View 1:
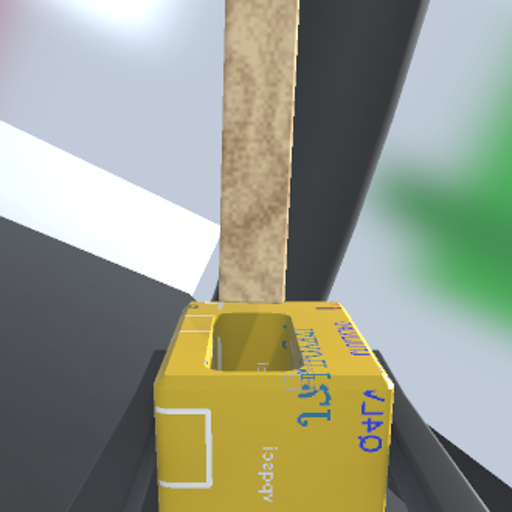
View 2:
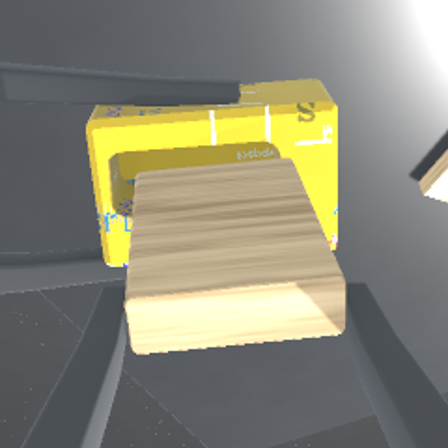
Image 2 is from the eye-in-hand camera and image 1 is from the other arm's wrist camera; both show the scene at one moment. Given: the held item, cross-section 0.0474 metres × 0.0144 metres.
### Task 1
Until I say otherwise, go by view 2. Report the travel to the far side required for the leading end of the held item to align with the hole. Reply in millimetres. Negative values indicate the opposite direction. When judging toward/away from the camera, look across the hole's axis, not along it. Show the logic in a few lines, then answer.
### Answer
View 2: tip at x=215, y=187, hole at x=194, y=180
View 1: tip at x=249, y=287, hole at x=252, y=337
Let g be the gap along the axis, d the offset away from view 2's camera, and s the offset to the right in view 2
s ≈ 6.5 mm
In view 2 it looks 2.0 mm out along the axis: 0.31 g + 0.95 d - 0.04 s = 2.0
In view 1 it looks 12.6 mm out along the axis: 0.97 g - 0.01 d + 0.26 s = 12.6
Solving: g = 11.2 mm, d = -1.3 mm
=> 1.3

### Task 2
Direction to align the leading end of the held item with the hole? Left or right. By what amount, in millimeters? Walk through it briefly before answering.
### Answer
Tip at x=215, y=187, hole at x=194, y=180
Gap along the axis ≈ 11.3 mm
Pushed straight in, it lands at x=215, y=175
Its miss has a component of 20.8 px right
Scale that way ≈ 3.18 px/mm
Offset = 20.8 / 3.18 = 6.5 mm
=> 6.5 mm left

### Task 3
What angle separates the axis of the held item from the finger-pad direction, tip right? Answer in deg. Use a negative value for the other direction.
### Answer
-2

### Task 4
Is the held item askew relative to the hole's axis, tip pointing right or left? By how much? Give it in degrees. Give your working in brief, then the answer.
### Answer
Tip at x=215, y=187
50 mm back along its center line: x=227, y=257
If it were straight, that would be at x=219, y=251
The difference has a component of 8.2 px right
At about 4.05 px/mm, that's 8.2 / 4.05 = 2.0 mm
Its back end leans asin(2.0 / 50) = 2° that way, so its tip points left
=> 2 degrees left

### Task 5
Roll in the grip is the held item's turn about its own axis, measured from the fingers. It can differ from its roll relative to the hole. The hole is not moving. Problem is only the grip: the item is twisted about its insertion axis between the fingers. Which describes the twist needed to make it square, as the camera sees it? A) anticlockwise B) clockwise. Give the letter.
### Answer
B

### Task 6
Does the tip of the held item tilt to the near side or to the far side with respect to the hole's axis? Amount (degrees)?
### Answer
2 degrees to the near side

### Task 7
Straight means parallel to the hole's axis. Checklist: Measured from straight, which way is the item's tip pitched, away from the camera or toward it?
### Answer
The tip is pitched 2° toward the camera.
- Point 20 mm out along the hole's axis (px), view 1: x=253, y=255
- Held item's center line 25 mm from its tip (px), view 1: x=252, y=182
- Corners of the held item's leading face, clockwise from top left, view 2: x=134, y=172, x=293, y=156, x=295, y=201, x=140, y=217
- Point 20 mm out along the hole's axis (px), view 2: x=194, y=201
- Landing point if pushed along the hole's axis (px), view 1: x=249, y=331
